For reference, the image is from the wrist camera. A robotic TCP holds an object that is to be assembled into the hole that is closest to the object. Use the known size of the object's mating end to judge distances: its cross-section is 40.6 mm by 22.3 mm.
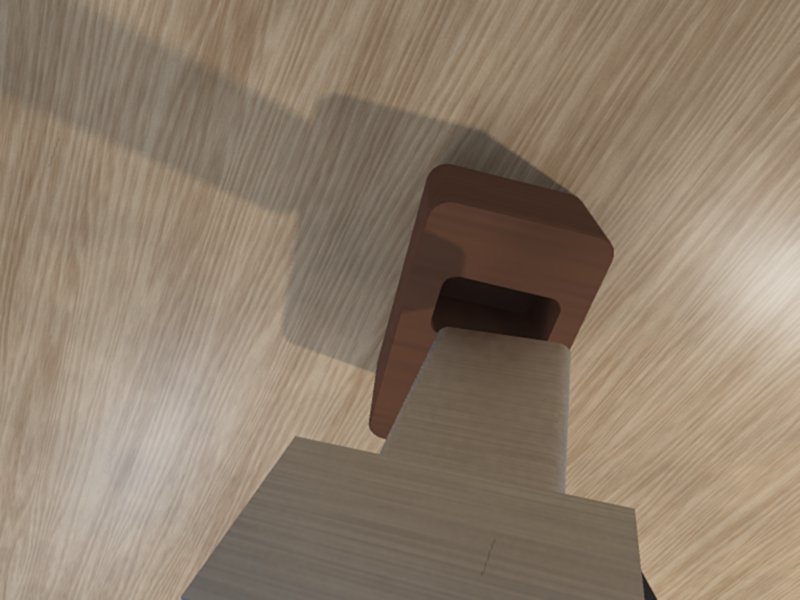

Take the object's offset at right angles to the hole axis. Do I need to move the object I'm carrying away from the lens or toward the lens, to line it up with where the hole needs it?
I need to move it toward the lens.
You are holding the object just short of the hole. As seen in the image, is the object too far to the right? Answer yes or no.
No
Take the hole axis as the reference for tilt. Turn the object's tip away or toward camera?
toward
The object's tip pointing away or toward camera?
away
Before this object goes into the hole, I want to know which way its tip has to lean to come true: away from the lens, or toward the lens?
Toward the lens
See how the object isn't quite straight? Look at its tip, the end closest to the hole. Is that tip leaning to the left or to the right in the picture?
Right
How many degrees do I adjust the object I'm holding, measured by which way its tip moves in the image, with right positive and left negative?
-12.8°
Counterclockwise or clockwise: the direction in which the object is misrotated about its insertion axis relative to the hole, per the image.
counterclockwise
